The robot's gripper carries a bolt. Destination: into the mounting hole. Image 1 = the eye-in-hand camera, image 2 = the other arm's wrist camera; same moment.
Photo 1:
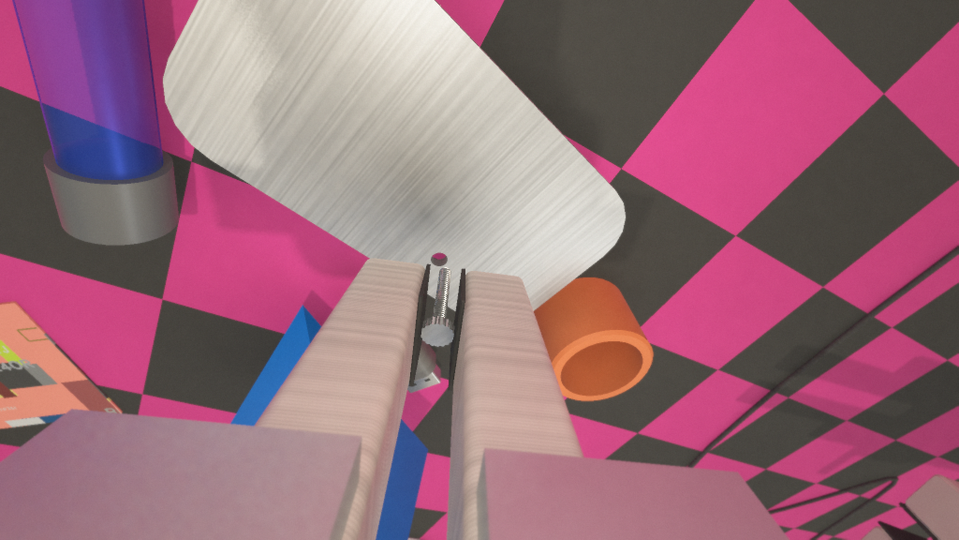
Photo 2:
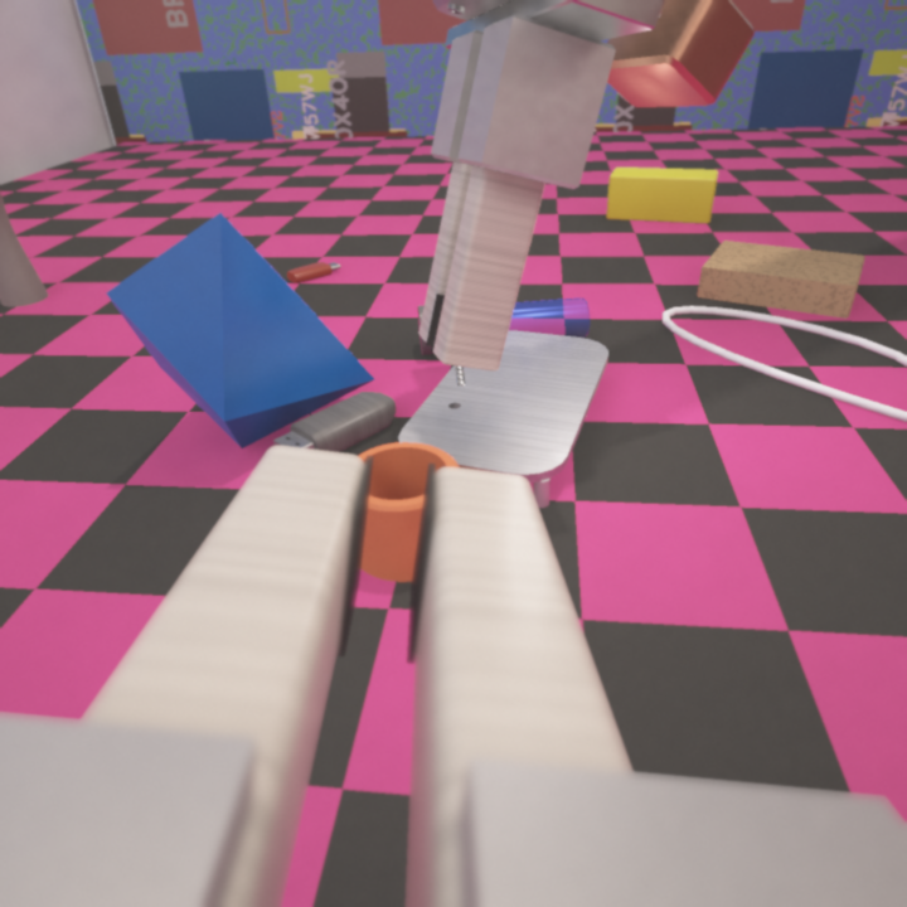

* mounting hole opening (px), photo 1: (439, 259)
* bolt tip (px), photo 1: (445, 271)
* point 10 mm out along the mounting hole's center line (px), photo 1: (440, 283)
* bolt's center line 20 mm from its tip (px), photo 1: (437, 333)
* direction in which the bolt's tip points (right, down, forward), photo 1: [0.02, -0.63, 0.77]
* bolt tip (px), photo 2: (461, 384)
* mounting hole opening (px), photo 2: (454, 405)
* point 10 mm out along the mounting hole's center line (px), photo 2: (453, 379)
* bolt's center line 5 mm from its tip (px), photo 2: (459, 371)
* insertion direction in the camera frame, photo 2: [0.04, 0.84, 0.54]
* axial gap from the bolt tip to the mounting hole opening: 0.0082 m
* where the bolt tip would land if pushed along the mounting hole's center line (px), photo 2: (462, 406)
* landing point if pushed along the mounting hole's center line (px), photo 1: (444, 252)

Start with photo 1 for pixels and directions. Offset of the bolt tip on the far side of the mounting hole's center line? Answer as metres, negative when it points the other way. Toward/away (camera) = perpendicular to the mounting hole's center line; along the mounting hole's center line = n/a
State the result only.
-0.0023

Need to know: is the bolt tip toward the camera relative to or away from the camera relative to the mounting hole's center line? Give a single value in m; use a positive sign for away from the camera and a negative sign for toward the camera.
-0.0023

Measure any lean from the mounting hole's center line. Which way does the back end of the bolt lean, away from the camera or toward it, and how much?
Away from the camera, 3 degrees.

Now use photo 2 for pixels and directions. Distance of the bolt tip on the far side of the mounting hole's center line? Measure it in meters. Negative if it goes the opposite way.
-0.0004

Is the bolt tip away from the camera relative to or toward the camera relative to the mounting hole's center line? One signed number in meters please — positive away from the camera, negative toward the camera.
-0.0004
